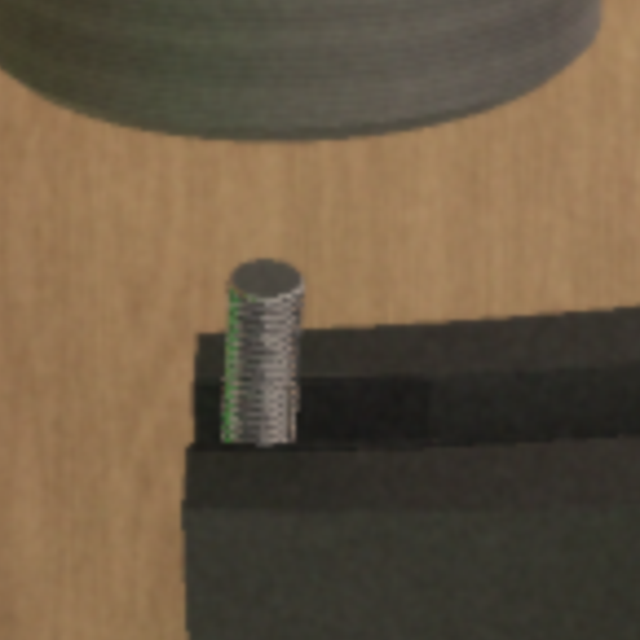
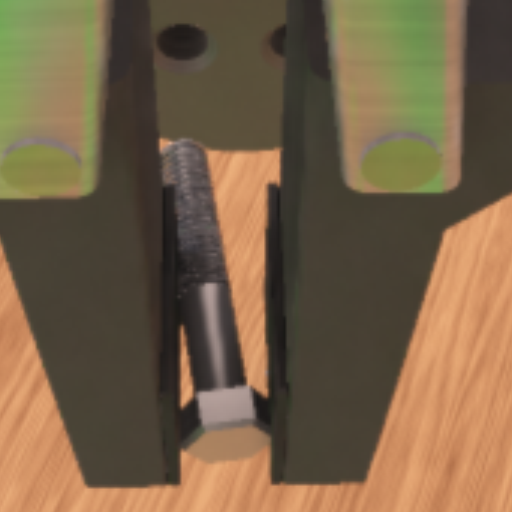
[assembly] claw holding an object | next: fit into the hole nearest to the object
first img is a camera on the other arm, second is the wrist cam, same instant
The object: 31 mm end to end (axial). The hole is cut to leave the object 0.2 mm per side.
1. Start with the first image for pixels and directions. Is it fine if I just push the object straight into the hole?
Not yet. Tilt the object's rear end 3 degrees to the right and 8 degrees nearer to the camera, pivoting on its tip. Then push it straight in.

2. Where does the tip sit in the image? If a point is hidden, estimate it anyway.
(266, 278)

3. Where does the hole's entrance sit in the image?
(261, 69)

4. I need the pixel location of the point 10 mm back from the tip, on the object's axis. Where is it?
(260, 397)

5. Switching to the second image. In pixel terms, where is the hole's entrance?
(182, 49)

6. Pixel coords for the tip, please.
(182, 154)

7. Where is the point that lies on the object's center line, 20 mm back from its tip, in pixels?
(211, 331)

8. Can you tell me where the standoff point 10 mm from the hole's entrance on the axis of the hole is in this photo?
(181, 119)

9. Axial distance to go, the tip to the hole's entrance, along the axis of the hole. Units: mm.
14.7 mm

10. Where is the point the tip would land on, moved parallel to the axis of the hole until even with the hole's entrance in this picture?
(183, 48)

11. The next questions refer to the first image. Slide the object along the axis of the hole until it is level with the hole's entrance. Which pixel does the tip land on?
(262, 69)
